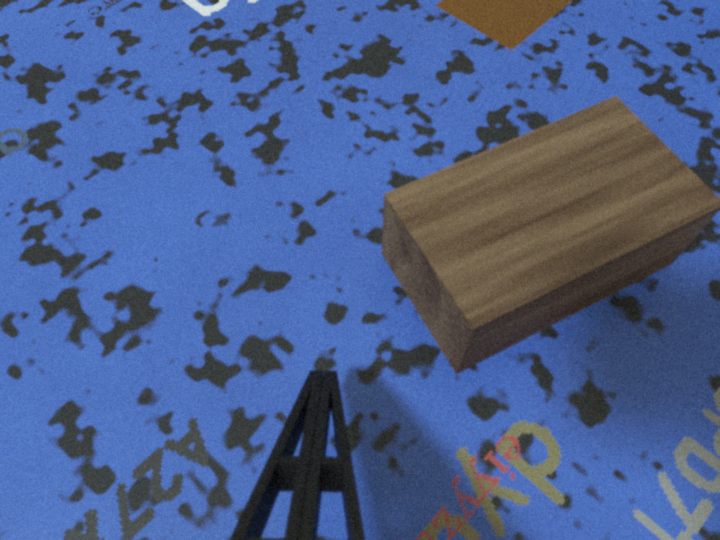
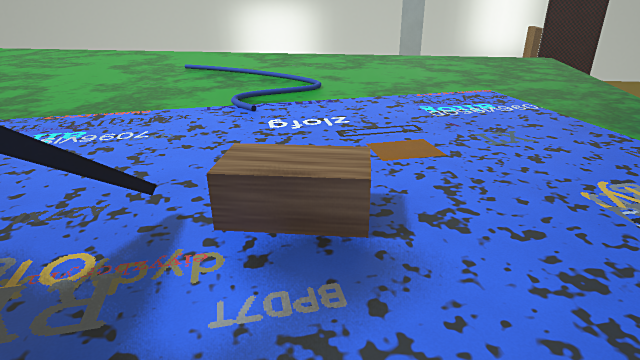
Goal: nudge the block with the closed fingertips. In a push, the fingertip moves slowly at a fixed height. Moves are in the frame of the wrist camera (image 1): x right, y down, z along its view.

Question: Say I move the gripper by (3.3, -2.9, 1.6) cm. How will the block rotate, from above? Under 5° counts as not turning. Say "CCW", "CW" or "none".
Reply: CW
